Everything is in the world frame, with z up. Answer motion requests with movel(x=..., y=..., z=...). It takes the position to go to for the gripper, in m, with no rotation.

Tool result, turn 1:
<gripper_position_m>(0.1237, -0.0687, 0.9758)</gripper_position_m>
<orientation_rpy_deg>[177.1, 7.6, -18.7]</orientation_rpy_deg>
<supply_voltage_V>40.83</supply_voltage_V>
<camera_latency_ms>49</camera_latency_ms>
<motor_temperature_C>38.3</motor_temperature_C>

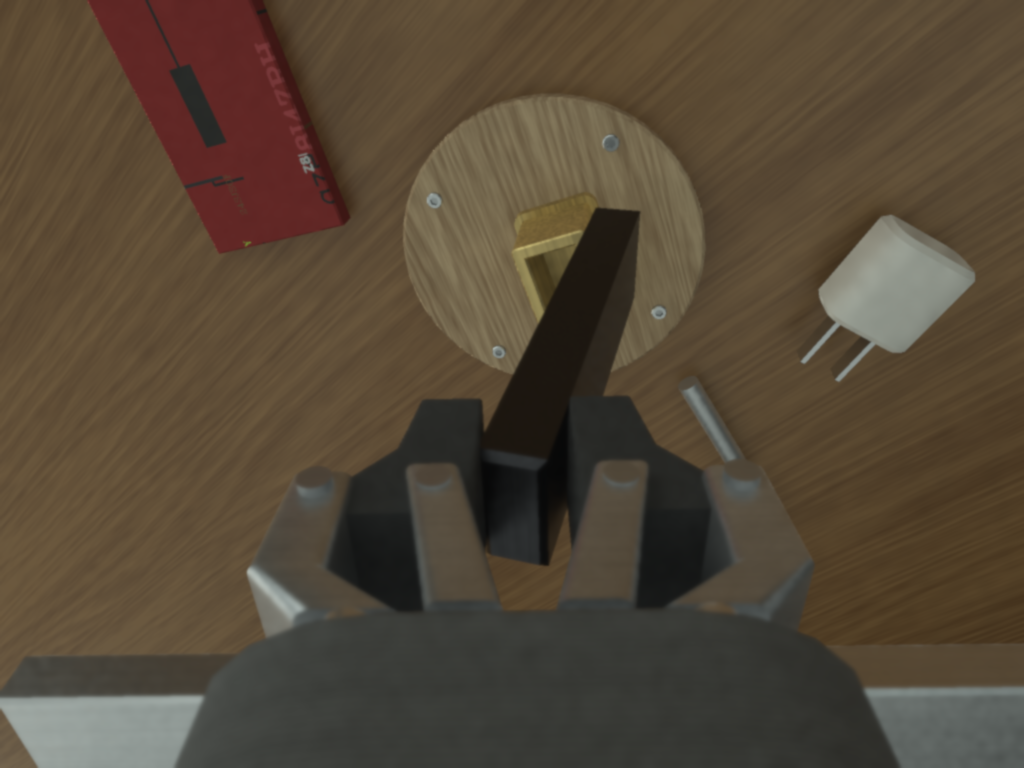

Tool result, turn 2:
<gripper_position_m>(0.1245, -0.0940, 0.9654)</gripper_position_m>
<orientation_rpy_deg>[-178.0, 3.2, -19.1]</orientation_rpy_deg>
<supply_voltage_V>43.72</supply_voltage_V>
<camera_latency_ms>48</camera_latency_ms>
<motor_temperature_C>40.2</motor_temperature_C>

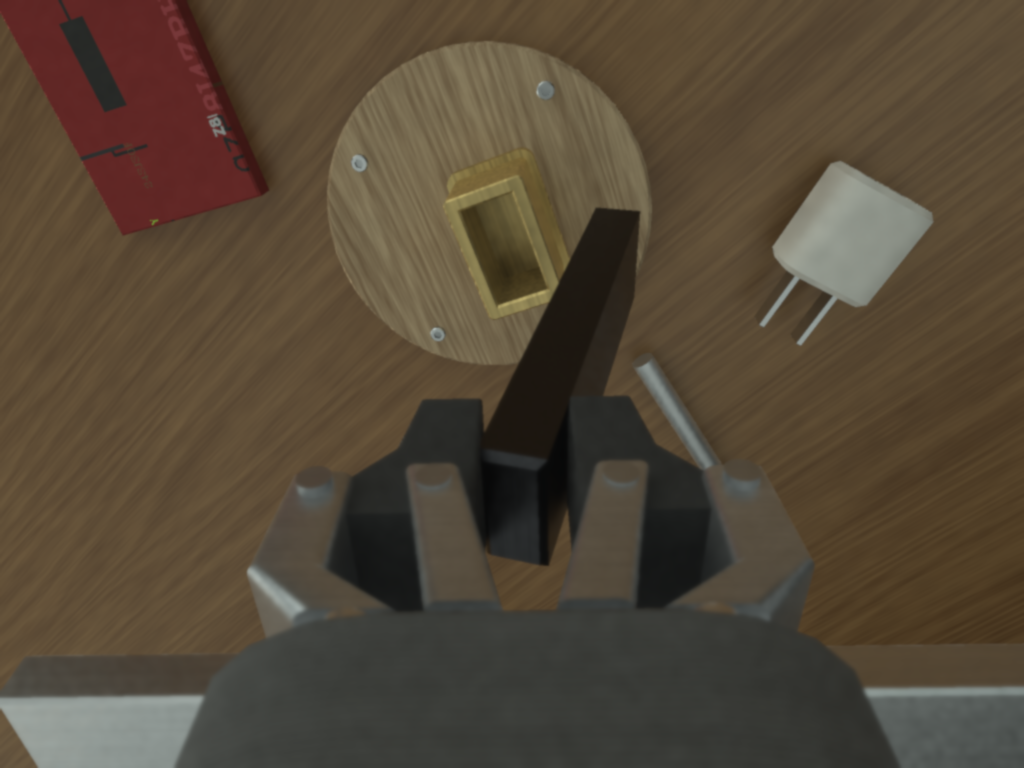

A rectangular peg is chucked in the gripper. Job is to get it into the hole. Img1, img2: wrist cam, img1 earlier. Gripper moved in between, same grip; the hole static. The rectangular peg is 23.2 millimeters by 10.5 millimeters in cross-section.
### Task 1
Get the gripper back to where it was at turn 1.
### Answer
movel(x=0.1237, y=-0.0687, z=0.9758)
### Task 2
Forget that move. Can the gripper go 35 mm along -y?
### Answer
movel(x=0.1245, y=-0.1290, z=0.9654)
